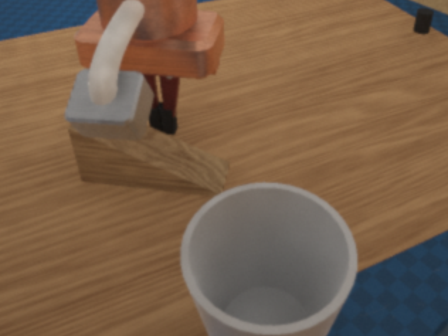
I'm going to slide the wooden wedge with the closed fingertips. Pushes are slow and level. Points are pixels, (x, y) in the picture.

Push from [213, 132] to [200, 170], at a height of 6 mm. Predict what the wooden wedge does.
It slides, and turns clockwise by about 20° (seen from above).
